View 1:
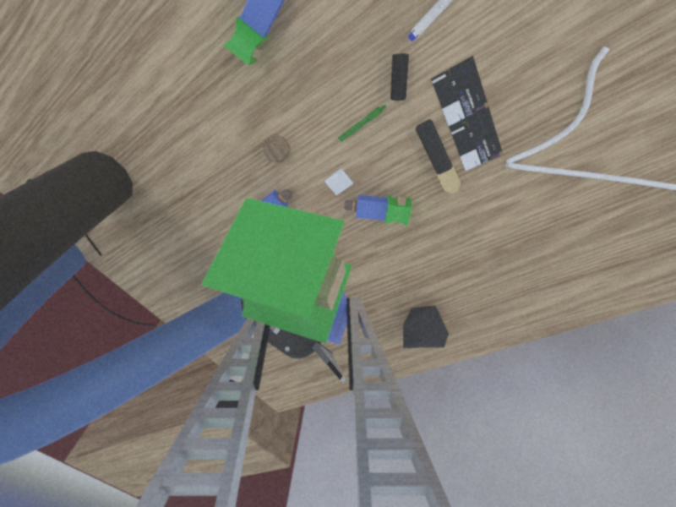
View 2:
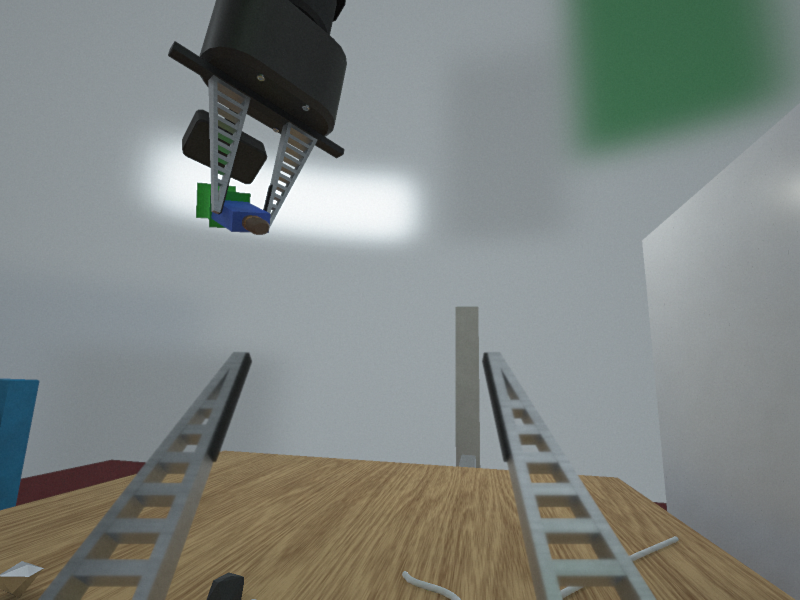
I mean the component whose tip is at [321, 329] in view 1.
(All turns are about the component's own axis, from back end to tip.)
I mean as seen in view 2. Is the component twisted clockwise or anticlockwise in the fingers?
anticlockwise

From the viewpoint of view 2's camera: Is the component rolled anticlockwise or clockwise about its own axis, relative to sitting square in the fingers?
anticlockwise

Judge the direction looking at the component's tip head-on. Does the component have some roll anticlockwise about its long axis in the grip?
yes

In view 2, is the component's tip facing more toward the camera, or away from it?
toward
